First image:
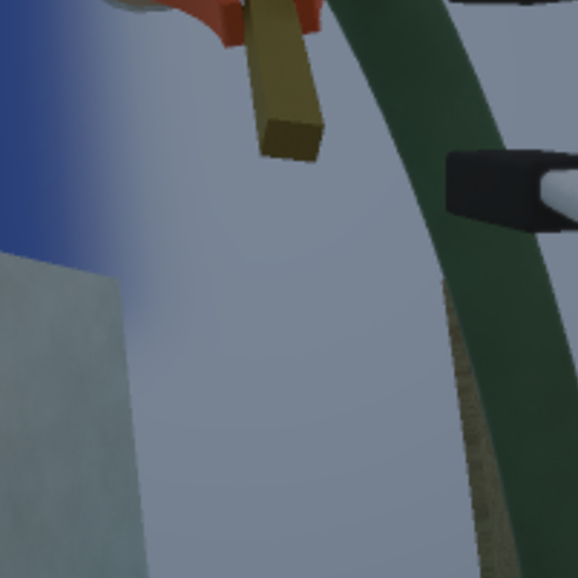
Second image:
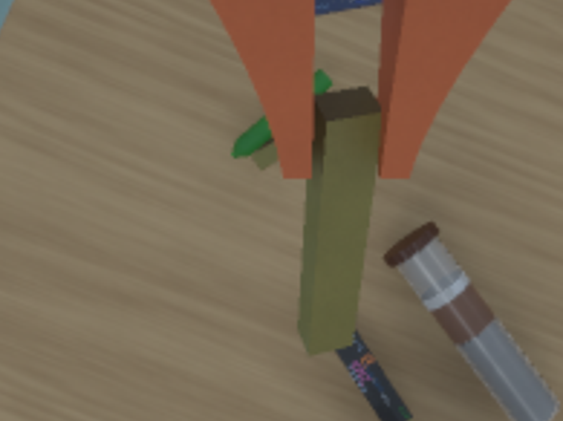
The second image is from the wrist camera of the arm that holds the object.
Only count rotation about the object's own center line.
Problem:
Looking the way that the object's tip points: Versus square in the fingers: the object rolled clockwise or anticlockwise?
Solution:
anticlockwise
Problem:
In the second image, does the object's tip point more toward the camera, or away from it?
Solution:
away
